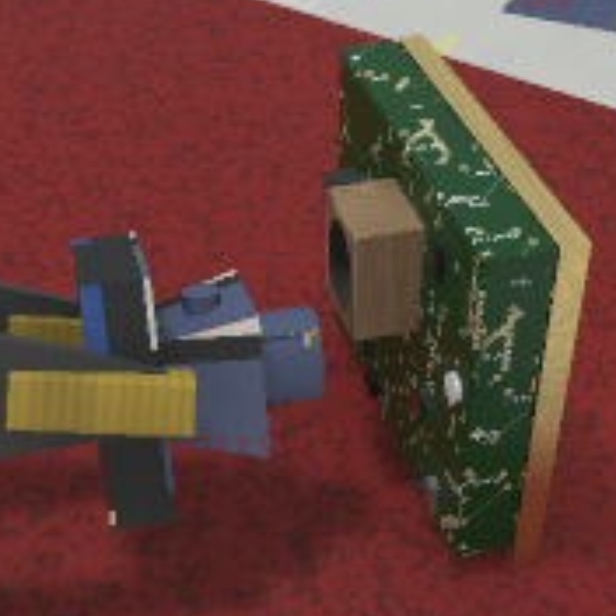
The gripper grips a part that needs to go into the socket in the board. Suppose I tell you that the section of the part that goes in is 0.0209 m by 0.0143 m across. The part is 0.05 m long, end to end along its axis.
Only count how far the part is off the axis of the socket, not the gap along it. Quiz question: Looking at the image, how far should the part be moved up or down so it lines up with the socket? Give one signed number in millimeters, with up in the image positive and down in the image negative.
+18.1 mm
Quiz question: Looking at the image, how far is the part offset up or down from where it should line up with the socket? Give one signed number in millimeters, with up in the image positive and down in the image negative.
-18.1 mm
